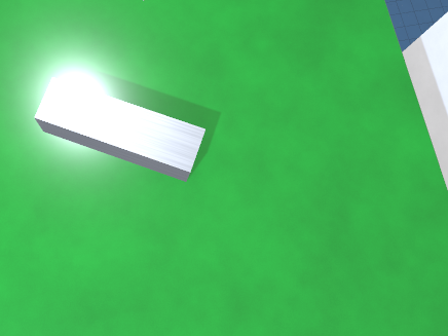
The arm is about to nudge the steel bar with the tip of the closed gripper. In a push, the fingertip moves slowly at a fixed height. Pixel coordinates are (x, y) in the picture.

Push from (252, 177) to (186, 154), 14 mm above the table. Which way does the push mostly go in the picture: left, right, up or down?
left

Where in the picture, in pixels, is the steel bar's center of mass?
(120, 130)

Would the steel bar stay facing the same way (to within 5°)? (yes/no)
yes
